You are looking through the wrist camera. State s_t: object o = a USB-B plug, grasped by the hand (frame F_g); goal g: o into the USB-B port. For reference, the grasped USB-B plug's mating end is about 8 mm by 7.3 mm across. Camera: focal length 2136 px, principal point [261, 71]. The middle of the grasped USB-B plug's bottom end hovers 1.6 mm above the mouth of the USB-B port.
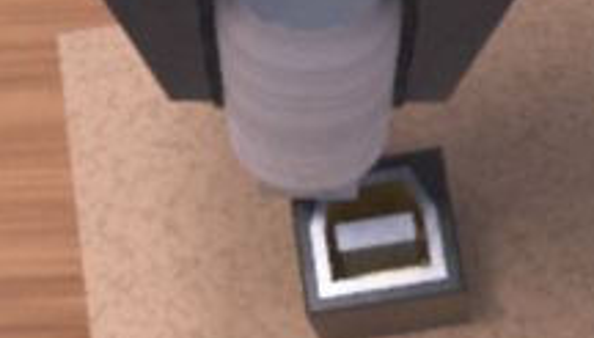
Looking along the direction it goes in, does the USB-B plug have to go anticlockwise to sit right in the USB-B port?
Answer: Yes
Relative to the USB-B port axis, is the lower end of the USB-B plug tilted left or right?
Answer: left
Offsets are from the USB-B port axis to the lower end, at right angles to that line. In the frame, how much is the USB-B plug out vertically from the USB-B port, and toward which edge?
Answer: 6.0 mm, toward the top edge
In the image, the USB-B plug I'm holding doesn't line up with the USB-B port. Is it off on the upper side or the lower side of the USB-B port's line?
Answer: upper
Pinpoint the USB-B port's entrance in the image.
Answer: [374, 229]
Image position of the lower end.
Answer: [307, 156]
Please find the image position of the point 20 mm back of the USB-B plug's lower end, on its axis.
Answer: [308, 83]
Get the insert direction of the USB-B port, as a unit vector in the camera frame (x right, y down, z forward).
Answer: [0.12, 0.29, 0.95]
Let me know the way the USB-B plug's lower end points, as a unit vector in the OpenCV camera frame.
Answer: [0.02, 0.31, 0.95]
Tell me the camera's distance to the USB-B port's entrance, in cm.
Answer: 17.7 cm
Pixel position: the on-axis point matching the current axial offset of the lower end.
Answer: [373, 225]
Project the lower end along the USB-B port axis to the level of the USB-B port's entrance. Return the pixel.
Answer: [309, 161]
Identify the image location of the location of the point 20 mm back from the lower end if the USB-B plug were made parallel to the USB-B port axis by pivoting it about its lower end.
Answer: [281, 88]
